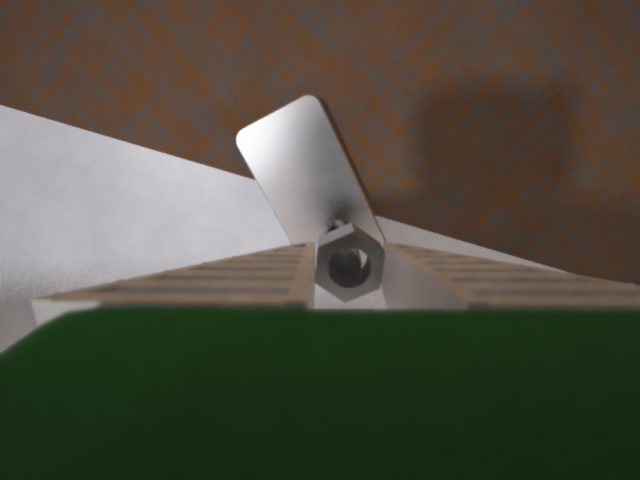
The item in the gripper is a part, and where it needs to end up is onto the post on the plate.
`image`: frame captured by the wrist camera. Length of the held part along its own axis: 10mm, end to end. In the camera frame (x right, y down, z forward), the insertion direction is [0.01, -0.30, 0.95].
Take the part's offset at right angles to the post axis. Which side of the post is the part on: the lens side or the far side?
the lens side

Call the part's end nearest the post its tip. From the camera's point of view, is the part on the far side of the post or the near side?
The near side

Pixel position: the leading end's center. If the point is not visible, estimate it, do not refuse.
(347, 256)

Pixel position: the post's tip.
(344, 266)

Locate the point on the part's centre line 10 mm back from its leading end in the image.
(349, 268)

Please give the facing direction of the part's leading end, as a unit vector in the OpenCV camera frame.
[0.01, -0.30, 0.95]

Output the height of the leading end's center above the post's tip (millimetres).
2.1

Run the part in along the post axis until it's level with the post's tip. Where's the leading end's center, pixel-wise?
(346, 253)
